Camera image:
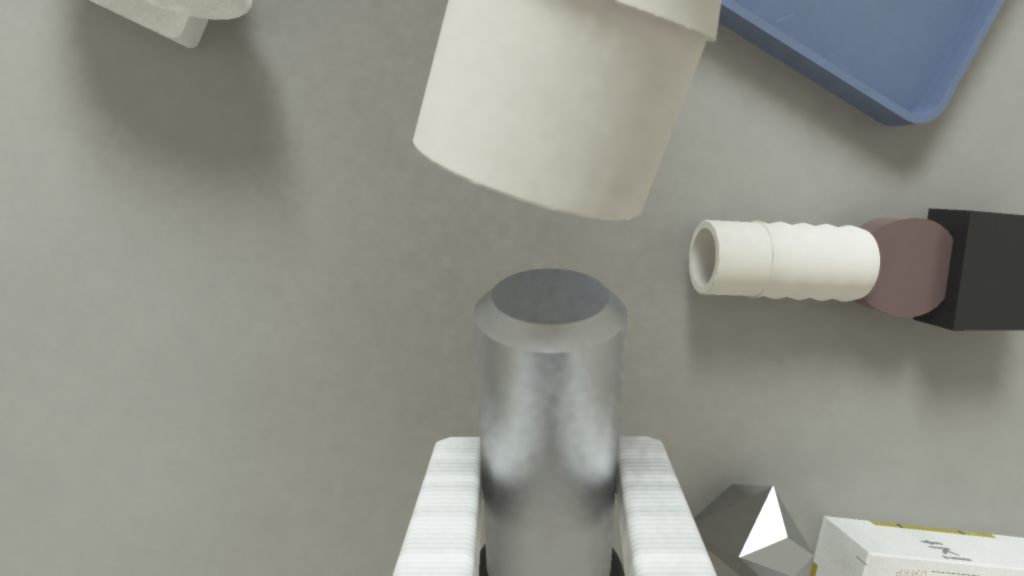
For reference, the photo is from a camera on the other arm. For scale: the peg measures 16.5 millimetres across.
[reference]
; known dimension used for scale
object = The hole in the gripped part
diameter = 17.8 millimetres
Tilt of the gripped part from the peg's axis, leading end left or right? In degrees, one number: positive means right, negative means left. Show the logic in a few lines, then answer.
Leading end at (527, 175)
10 mm back along its center line: (561, 70)
If it were straight, that would be at (526, 67)
The difference has a component of 34.4 px right
At about 11.18 px/mm, that's 34.4 / 11.18 = 3.1 mm
Its rear end leans asin(3.1 / 10) = 18° that way, so its leading end points left
Final answer: -18
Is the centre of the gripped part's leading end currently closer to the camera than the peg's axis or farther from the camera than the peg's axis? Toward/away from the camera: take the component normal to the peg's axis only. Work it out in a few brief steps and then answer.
Leading end at (527, 175), peg at (550, 294)
Gap along the axis ≈ 13.8 mm
Pushed straight on, it lands at (528, 301)
Its miss has a component of 6.9 px closer to the camera
Scale that way ≈ 4.58 px/mm
Offset = 6.9 / 4.58 = 1.5 mm
Final answer: closer
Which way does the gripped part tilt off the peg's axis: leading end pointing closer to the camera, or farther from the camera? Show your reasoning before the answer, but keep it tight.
If it were straight, the gripped part would be seen about 71° from end-on
It's seen about 79° from end-on
Its rear end leans 79 - 71 = 8° farther from the camera, so its leading end points closer to the camera
Final answer: closer
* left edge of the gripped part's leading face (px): (413, 139)
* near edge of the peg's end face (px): (551, 324)
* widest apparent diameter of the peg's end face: 117 px
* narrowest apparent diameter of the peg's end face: 56 px
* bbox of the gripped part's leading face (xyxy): [412, 135, 640, 221]
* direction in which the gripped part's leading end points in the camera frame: [-0.29, 0.89, 0.34]
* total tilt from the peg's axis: 19 deg
